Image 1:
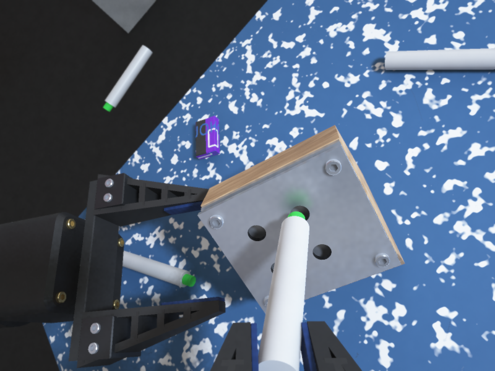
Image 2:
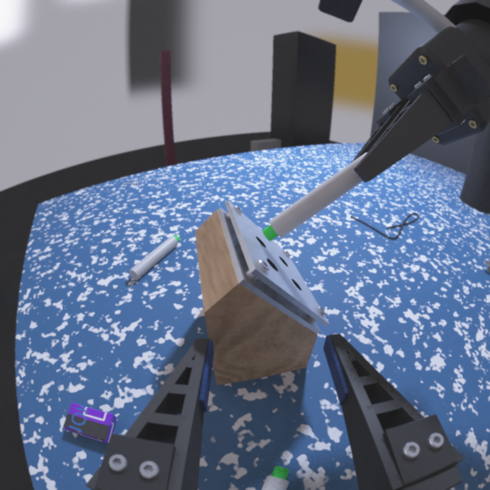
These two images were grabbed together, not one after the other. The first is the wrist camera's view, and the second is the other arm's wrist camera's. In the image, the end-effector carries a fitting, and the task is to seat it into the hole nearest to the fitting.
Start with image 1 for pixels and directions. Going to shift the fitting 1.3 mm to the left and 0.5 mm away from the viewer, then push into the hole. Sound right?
No. That move goes the wrong way. Swing the fitting's tail end 4° to the right and 7° toward the viewer, pivoting on its tip. Move the fitting 1.3 mm to the right and 0.5 mm away from the viewer. Then slide it straight in.
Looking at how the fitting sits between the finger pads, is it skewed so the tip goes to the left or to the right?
right
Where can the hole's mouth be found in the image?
x=299, y=214
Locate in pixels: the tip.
x=296, y=218
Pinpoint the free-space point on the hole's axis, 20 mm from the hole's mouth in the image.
x=300, y=243
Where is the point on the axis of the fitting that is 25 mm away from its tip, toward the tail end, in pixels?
x=290, y=266
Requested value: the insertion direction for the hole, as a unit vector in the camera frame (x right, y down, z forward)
[0.12, -0.41, 0.91]
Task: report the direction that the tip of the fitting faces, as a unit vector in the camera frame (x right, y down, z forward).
[0.18, -0.51, 0.84]
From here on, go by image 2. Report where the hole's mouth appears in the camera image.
x=260, y=241
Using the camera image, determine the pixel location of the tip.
x=266, y=235
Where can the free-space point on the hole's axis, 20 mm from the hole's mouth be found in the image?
x=292, y=213
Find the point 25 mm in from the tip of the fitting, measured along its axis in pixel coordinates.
x=310, y=204
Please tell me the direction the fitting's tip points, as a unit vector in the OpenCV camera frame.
[-0.78, 0.55, 0.29]
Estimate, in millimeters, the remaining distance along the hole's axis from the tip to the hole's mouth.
4.1 mm
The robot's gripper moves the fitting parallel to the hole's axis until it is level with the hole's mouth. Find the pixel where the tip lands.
x=260, y=241
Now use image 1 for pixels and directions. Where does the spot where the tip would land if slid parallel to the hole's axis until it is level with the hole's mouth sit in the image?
x=296, y=213
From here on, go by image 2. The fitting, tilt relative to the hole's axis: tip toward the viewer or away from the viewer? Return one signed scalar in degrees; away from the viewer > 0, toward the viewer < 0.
+3
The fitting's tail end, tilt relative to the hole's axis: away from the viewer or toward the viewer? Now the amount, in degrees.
3° toward
